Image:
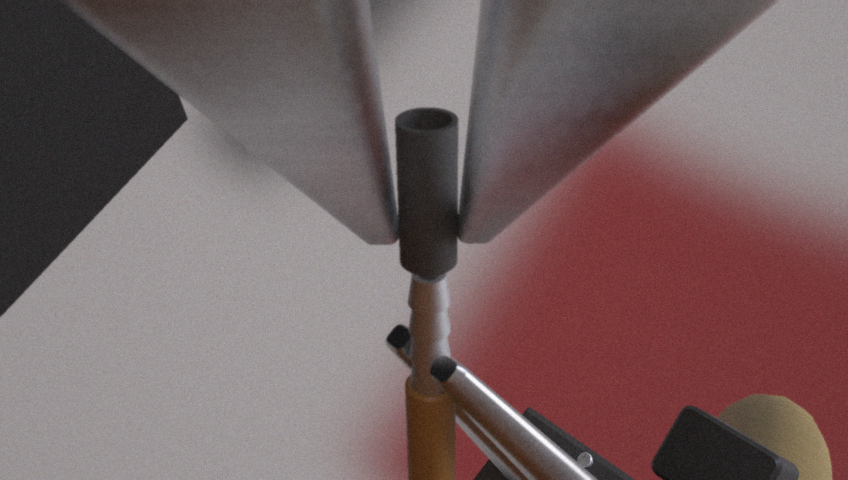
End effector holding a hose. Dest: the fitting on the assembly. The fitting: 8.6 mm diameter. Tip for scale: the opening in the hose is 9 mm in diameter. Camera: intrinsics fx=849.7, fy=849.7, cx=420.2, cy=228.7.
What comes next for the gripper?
It's lined up and straight, so guide it straight on.
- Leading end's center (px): [428, 261]
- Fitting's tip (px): [428, 274]
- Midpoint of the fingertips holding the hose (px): [428, 231]
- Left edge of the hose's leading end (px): [399, 261]
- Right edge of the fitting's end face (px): [445, 273]
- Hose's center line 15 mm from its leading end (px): [427, 193]
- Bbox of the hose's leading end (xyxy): [399, 245, 457, 277]
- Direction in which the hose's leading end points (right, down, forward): [0.02, 0.86, 0.52]

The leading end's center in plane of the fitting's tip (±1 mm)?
No
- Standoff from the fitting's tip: 3 mm
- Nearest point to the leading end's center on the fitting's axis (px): [428, 261]
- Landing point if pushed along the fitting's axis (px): [428, 274]
